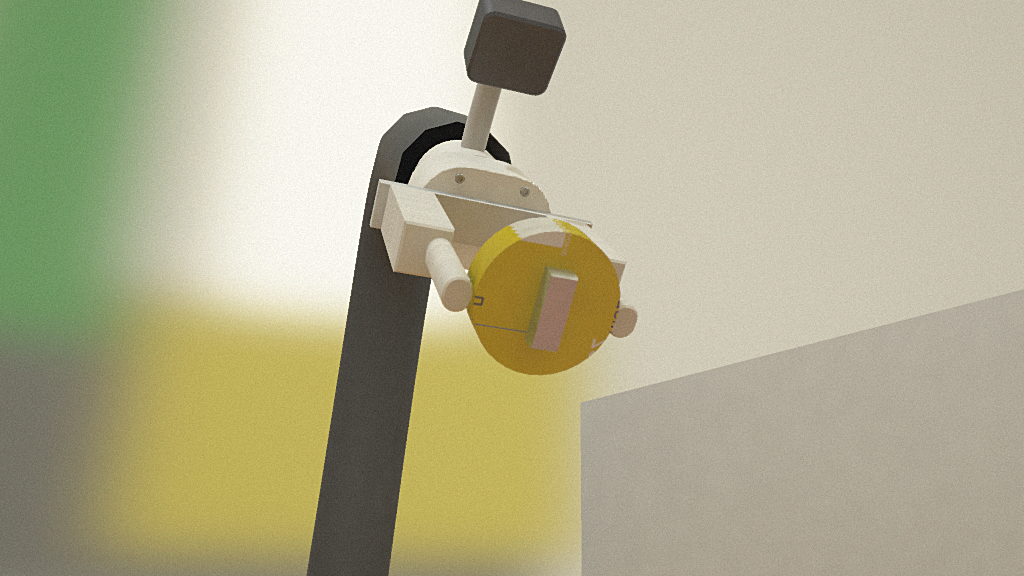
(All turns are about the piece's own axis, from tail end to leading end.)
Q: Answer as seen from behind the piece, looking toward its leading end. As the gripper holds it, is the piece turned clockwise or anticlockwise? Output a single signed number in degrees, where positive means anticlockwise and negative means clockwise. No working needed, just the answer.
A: 0.0
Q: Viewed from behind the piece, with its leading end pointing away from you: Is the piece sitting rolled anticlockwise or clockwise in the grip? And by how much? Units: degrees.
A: 0.0°
